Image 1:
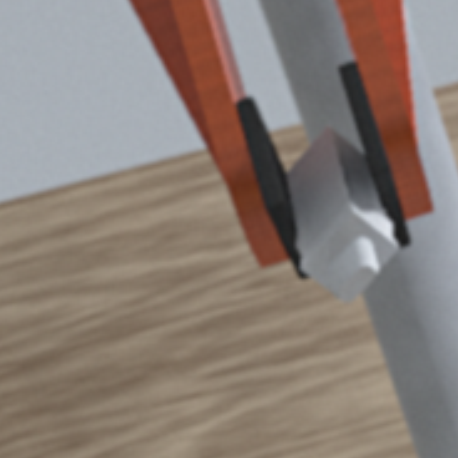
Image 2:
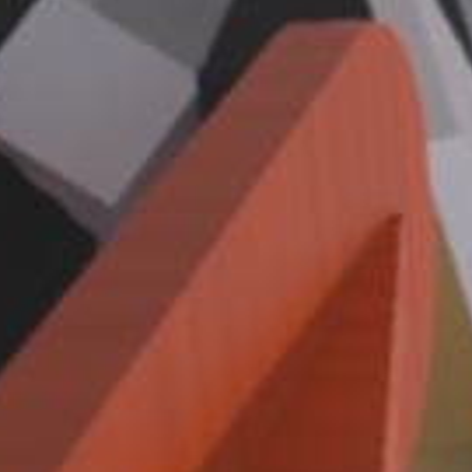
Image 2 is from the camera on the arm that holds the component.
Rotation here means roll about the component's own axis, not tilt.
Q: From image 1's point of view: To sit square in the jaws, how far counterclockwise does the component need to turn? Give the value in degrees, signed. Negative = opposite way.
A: -31
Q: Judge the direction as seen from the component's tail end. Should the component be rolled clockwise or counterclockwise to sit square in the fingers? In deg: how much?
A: 31° counterclockwise
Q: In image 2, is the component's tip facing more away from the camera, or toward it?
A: Away
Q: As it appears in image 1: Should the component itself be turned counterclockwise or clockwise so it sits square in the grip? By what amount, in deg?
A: 31° clockwise
